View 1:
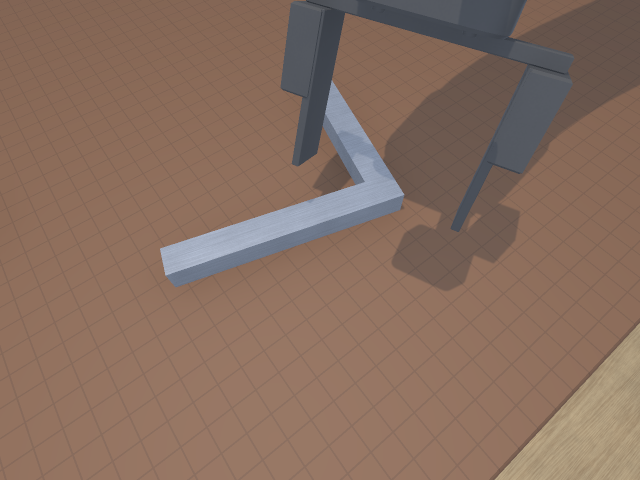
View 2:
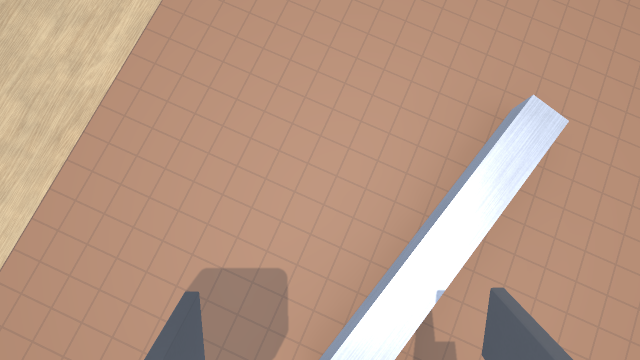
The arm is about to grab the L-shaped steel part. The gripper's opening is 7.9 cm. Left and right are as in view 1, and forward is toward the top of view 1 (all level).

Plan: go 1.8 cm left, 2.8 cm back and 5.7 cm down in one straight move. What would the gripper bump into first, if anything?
The L-shaped steel part
